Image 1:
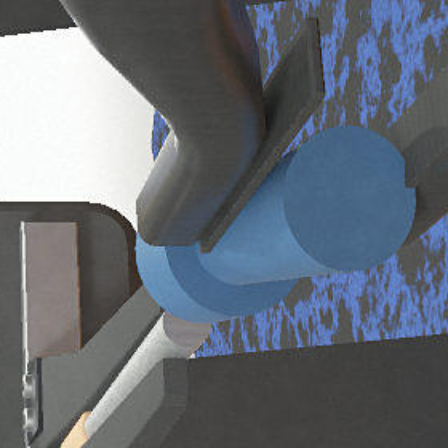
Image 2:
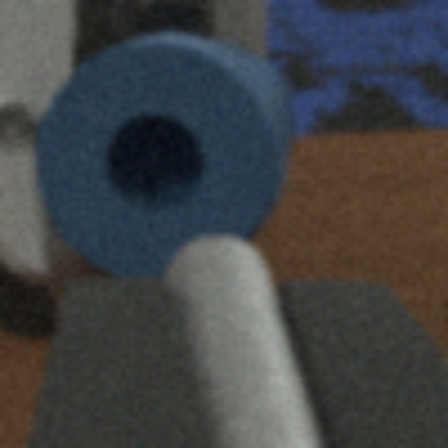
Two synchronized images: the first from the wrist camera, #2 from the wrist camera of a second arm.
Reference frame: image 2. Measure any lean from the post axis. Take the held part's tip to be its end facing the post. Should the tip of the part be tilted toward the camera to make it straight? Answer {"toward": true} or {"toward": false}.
{"toward": false}
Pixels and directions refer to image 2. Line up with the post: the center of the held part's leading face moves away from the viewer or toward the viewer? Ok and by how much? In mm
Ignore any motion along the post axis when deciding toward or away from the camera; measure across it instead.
Away, 3 mm
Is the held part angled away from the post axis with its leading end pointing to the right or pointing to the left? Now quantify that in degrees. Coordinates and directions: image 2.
Left, 10 degrees
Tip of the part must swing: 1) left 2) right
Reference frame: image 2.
2
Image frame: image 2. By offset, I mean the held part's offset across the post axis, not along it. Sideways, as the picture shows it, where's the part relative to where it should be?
Too far left
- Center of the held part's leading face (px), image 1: x=202, y=251
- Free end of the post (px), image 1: x=186, y=323
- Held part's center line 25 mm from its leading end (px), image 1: x=321, y=208
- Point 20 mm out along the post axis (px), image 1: x=232, y=267
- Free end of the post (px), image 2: x=216, y=286
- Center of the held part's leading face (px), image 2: x=154, y=163
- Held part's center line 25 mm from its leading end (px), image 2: x=206, y=128
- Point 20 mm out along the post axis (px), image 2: x=191, y=191
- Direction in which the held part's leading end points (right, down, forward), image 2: [-0.20, -0.01, -0.98]
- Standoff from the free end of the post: 18 mm
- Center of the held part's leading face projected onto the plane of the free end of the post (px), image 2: x=172, y=245
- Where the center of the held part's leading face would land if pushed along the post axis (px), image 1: x=165, y=303
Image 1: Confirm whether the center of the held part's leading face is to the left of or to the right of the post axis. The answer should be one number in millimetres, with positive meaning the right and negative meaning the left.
-3
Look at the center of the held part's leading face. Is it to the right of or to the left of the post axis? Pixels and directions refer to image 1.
Left
